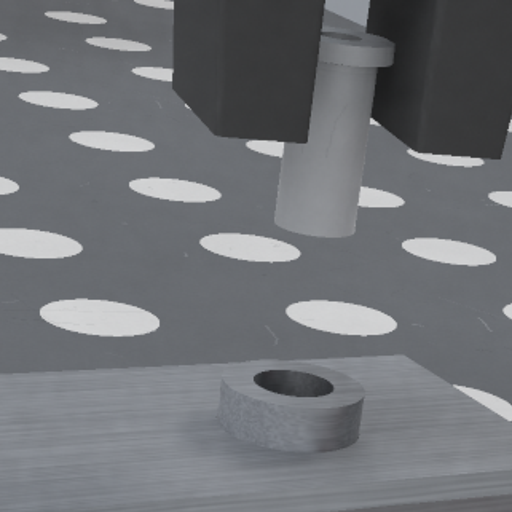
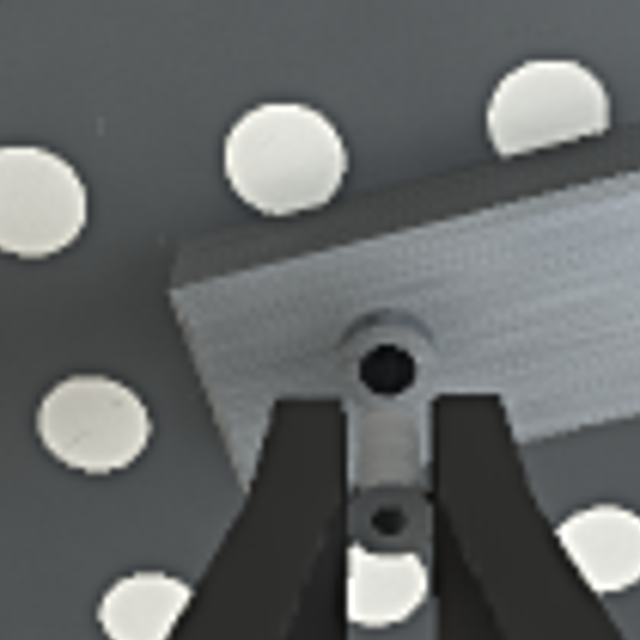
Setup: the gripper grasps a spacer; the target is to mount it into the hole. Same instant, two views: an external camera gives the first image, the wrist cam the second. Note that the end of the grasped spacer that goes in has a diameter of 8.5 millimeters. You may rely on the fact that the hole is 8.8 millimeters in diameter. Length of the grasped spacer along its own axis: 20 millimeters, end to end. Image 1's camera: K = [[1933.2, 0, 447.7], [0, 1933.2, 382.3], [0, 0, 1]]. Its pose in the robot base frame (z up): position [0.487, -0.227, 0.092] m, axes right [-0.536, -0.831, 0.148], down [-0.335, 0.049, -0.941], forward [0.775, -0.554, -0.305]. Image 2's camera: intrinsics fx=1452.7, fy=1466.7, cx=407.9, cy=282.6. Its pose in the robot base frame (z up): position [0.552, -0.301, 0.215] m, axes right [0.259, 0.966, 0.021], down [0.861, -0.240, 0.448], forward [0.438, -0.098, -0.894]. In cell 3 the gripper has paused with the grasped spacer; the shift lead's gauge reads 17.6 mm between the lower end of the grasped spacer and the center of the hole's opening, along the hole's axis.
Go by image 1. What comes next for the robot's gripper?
It's lined up and straight, so push it straight in.
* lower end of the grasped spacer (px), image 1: [314, 226]
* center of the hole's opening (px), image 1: [293, 383]
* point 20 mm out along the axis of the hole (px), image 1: [317, 204]
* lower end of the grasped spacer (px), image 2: [389, 434]
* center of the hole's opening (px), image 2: [388, 370]
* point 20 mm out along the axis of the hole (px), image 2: [389, 443]
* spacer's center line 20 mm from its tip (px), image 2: [390, 520]
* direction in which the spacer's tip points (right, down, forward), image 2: [-0.02, -0.45, 0.89]
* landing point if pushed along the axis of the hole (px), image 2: [388, 370]
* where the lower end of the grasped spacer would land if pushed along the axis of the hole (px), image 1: [293, 383]
